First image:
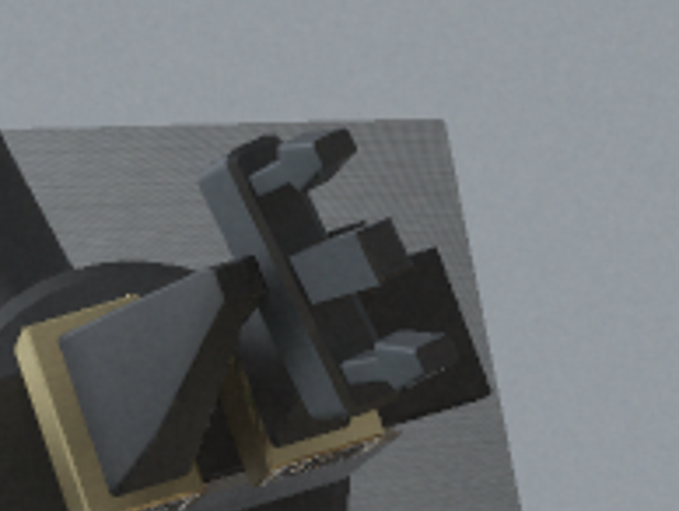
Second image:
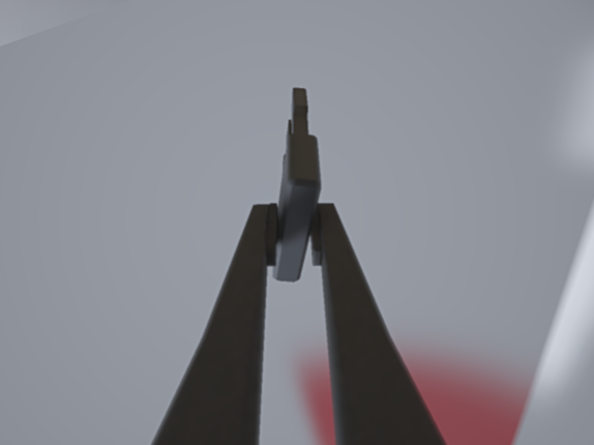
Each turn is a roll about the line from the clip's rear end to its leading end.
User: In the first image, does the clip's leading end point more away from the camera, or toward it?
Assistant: Toward

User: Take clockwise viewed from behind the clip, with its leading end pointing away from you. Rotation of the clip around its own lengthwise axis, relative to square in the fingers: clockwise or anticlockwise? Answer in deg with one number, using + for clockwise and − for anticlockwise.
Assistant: 8

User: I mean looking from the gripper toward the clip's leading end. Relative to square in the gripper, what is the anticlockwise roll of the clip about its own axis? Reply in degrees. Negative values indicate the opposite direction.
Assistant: -8

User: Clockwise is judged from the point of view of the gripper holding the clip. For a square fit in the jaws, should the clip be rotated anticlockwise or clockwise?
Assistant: Anticlockwise

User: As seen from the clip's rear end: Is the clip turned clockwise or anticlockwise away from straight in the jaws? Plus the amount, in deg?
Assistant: Clockwise, 8°
